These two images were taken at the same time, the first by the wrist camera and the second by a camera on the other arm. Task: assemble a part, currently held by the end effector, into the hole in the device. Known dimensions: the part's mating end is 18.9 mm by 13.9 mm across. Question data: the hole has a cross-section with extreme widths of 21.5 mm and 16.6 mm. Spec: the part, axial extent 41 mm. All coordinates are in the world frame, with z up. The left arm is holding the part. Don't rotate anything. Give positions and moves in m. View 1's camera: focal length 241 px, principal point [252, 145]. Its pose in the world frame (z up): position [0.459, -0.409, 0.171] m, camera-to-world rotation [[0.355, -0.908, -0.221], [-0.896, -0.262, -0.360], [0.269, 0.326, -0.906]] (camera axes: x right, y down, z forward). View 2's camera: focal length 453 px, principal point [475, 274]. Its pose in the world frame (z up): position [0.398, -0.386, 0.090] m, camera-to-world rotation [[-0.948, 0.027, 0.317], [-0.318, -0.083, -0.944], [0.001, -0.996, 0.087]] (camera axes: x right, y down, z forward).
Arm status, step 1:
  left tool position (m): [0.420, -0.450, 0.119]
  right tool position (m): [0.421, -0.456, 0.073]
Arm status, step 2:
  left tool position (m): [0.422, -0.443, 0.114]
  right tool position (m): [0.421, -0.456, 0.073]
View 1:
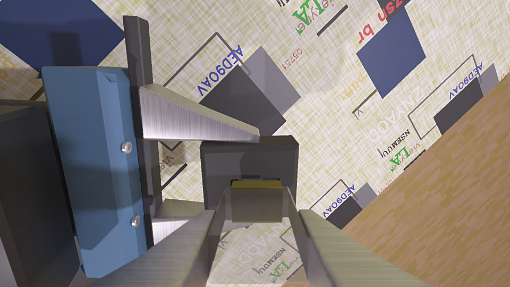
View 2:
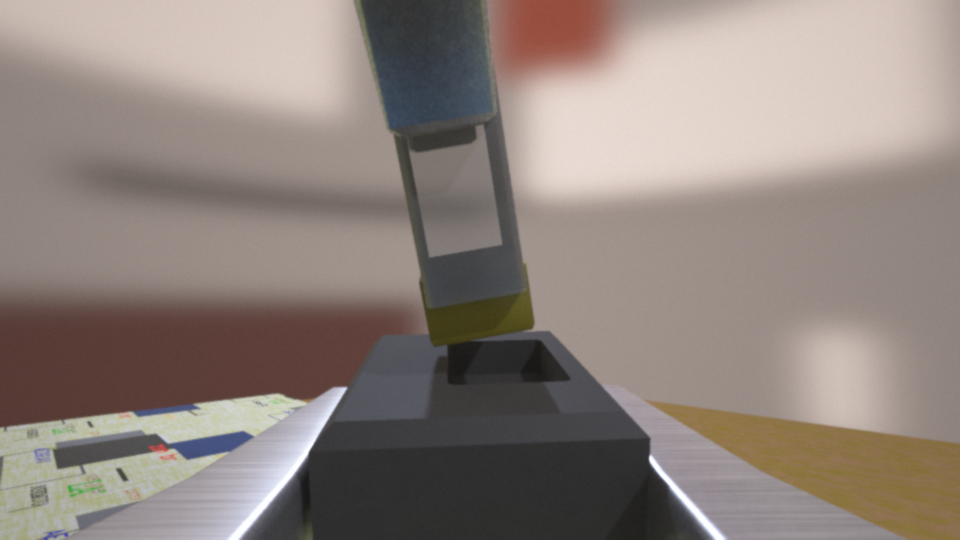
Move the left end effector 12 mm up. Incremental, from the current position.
[0.000, 0.000, 0.012]
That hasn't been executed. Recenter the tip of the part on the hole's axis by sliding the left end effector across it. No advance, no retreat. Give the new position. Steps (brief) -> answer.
Now at [0.422, -0.443, 0.114]
Move by [-0.003, -0.001, 0.000]
x: 0.422 - 0.003 = 0.419
y: -0.443 - 0.001 = -0.444
z: 0.114 + 0.000 = 0.114
Answer: [0.419, -0.444, 0.114]
